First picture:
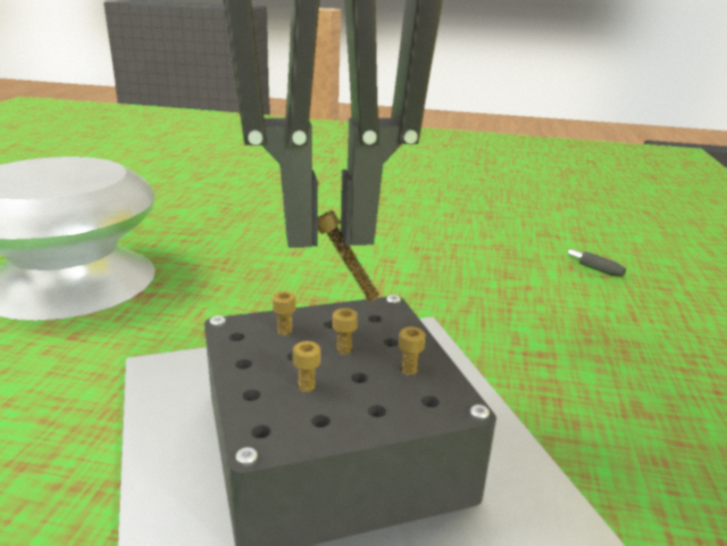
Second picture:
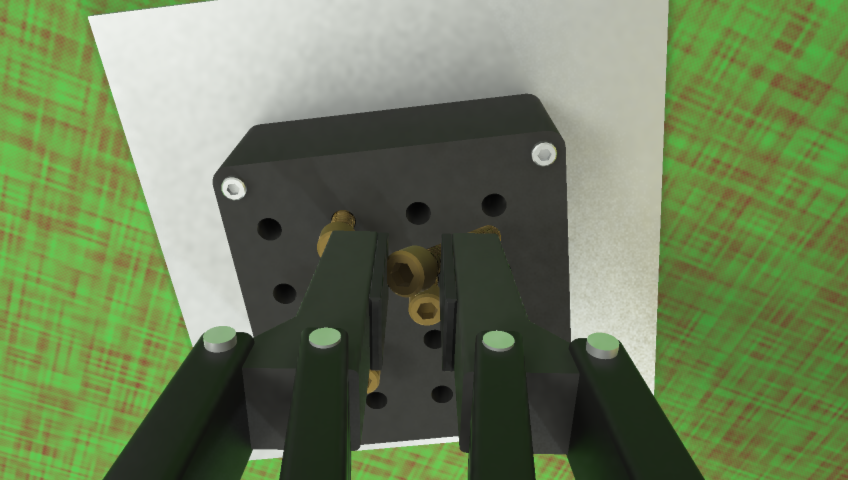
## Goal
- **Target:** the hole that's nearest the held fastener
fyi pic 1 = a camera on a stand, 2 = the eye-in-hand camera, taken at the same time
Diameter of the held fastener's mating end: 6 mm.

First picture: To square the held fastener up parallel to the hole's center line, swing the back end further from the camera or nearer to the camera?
Nearer

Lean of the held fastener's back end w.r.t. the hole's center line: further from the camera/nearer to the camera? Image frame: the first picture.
Further

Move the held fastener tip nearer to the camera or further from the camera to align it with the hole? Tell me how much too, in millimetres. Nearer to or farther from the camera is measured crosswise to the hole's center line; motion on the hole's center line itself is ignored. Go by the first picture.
Further, 4 mm

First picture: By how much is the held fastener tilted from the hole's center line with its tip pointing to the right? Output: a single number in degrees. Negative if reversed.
33

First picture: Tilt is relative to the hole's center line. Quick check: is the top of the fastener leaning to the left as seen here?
Yes.
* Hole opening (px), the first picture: [375, 318]
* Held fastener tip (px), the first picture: [373, 297]
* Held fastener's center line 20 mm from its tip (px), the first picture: [349, 257]
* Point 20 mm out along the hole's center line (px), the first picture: [377, 276]
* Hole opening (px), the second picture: [494, 205]
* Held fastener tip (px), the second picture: [490, 236]
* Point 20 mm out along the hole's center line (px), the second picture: [502, 239]
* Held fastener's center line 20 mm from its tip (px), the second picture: [451, 253]
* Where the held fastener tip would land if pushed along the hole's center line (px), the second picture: [486, 216]
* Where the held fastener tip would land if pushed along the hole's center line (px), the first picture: [372, 322]

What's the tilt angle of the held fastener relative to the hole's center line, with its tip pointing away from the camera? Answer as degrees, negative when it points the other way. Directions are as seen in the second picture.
21

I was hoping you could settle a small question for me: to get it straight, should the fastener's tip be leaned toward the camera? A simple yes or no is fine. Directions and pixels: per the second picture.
Yes
